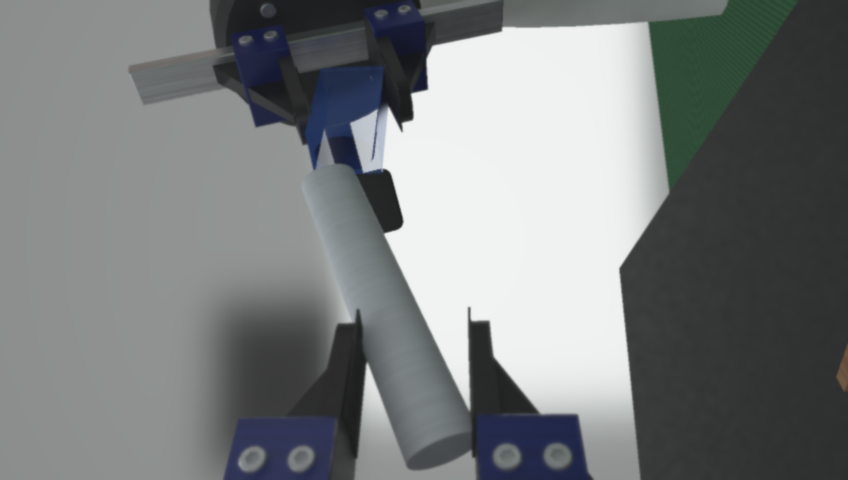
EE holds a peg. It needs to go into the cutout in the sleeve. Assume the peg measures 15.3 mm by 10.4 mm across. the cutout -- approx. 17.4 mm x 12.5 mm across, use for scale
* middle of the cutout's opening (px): (344, 153)
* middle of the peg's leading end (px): (328, 180)
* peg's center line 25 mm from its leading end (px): (353, 238)
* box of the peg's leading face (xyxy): [301, 164, 354, 196]
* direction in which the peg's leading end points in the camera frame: [-0.35, -0.65, 0.67]
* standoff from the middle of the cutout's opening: 11.5 mm
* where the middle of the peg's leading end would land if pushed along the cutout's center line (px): (333, 154)
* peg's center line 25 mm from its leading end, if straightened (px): (316, 244)
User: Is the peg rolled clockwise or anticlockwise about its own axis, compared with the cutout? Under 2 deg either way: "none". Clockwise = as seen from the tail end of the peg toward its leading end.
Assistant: none
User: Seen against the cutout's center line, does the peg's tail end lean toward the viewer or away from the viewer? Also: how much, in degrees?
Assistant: 6 deg toward
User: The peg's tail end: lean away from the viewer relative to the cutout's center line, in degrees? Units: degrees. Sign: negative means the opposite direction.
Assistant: -6
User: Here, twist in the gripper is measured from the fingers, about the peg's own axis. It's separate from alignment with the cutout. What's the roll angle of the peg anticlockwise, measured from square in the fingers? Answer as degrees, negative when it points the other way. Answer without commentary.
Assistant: 0
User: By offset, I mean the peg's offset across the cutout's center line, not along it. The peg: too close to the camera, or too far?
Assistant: Too far
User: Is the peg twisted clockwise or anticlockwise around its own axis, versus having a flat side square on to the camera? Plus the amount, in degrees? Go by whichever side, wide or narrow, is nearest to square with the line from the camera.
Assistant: 8 deg clockwise
